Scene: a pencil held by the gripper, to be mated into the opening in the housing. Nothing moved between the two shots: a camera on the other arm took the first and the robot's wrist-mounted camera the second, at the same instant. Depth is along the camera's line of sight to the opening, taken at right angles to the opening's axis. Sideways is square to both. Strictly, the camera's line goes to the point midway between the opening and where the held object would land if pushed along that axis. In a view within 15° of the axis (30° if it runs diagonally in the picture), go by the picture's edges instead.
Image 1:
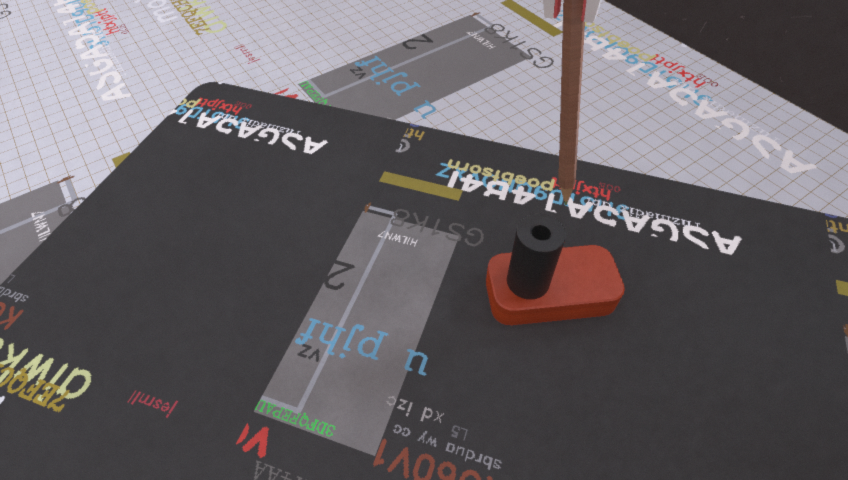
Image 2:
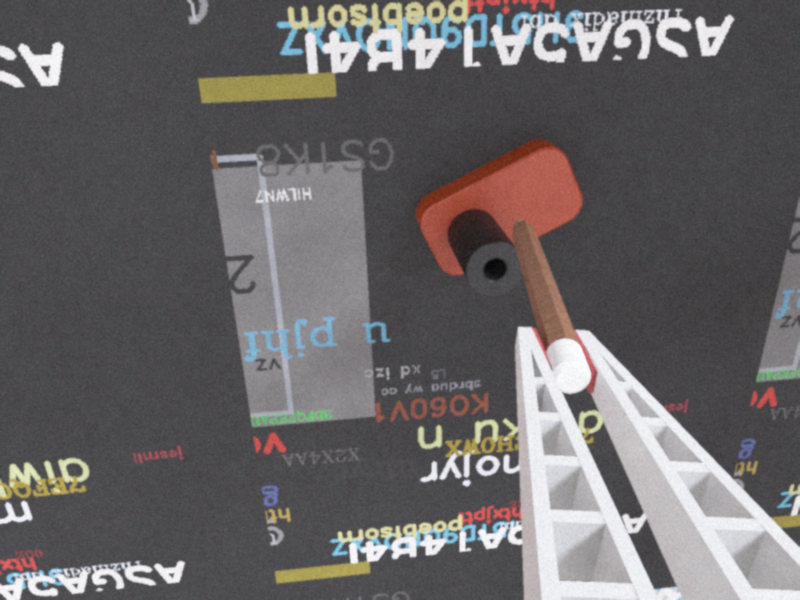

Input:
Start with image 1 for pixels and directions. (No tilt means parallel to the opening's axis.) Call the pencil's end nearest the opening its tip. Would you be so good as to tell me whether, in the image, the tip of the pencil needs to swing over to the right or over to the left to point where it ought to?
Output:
It needs to swing 10° over to the left.
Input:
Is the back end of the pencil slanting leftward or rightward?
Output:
It slants leftward.
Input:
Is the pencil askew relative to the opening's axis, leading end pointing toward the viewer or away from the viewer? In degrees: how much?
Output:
Toward, 1 degree
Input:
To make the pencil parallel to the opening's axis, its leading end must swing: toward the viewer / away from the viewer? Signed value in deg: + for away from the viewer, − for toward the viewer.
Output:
1
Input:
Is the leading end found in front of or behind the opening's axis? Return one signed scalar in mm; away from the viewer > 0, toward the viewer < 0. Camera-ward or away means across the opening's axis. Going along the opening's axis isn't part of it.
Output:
21.4
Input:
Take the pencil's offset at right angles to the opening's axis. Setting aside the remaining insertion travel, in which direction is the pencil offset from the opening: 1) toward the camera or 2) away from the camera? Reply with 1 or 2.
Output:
2
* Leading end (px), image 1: (565, 204)
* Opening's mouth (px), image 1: (541, 231)
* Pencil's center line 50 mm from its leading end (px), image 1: (569, 124)
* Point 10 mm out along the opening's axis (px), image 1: (544, 218)
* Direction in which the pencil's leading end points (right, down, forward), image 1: [0.17, 0.66, 0.73]
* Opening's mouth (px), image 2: (495, 270)
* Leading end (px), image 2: (518, 219)
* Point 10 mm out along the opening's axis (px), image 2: (501, 280)
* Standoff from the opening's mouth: 0.2 mm
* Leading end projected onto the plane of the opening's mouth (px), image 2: (518, 219)
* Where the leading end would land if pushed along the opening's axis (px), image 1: (565, 205)
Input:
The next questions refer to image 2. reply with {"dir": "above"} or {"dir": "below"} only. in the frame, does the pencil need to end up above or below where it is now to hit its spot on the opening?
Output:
{"dir": "below"}
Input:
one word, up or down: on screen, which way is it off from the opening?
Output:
up
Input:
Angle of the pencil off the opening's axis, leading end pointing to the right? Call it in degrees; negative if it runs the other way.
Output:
10
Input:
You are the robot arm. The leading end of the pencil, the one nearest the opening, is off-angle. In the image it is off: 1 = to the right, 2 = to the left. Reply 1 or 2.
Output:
1
